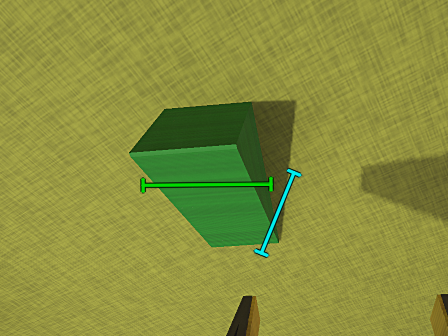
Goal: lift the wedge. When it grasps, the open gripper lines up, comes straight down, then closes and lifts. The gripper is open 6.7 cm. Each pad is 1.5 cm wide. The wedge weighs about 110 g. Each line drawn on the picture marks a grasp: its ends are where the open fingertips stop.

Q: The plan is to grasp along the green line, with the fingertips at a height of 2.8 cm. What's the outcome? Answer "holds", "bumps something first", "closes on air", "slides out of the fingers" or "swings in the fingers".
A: holds
